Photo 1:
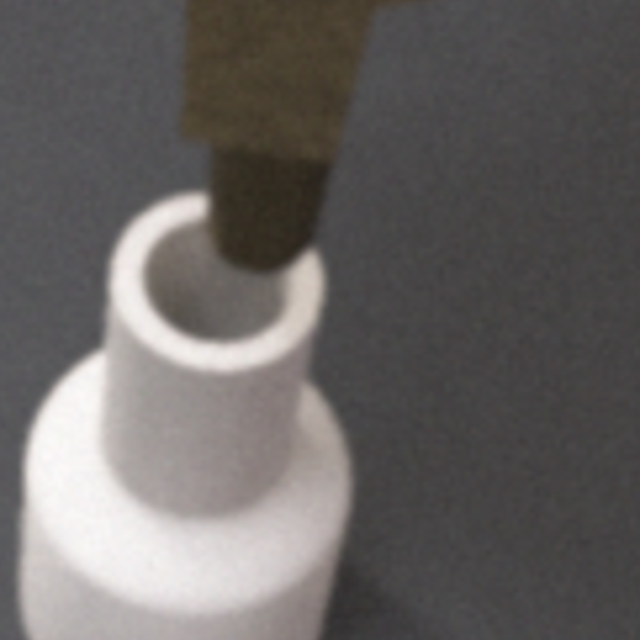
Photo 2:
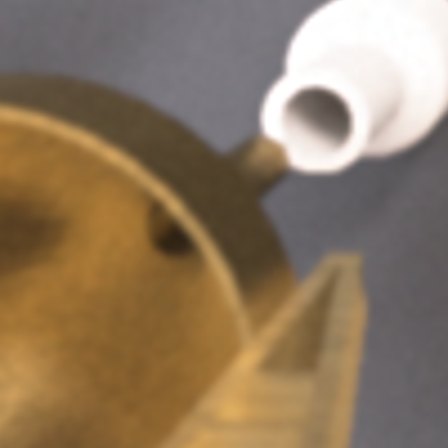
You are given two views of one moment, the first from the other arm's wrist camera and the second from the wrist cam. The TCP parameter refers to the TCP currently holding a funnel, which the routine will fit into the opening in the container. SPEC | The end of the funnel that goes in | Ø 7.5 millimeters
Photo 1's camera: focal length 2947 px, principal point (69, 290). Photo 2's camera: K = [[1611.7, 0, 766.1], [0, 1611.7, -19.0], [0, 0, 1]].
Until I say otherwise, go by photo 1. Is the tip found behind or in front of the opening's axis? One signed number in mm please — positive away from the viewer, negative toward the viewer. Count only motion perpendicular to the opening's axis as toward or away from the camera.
-2.9
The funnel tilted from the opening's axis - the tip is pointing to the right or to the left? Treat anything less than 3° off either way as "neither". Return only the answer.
neither
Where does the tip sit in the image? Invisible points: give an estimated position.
(260, 227)
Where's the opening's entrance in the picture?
(217, 279)
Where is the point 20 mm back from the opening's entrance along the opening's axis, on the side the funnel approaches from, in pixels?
(248, 66)
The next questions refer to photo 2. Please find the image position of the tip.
(263, 160)
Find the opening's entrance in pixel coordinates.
(316, 120)
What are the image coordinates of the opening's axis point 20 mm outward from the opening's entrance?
(259, 169)
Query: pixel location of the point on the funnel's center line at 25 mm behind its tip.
(169, 233)
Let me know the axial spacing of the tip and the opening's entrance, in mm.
10.1
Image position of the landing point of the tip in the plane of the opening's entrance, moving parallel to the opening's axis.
(292, 136)
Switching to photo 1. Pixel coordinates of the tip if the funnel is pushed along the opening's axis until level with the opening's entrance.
(243, 327)
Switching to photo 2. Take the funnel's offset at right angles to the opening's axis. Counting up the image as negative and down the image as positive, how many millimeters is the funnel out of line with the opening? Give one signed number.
+1.9 mm
